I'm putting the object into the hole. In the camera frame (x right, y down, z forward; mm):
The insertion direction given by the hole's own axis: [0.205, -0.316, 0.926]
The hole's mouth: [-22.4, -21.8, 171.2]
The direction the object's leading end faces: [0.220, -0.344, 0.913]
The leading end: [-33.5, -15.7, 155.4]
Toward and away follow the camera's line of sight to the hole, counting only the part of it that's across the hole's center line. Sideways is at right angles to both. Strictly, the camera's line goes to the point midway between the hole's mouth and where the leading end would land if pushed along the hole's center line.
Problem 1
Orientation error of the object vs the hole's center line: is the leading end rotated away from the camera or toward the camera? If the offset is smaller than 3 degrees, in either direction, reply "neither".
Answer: neither

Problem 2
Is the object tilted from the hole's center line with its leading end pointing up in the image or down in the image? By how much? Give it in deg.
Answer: up, 1.1 degrees

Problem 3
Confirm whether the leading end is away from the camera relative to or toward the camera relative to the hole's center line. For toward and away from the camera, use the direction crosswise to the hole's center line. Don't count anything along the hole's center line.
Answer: away
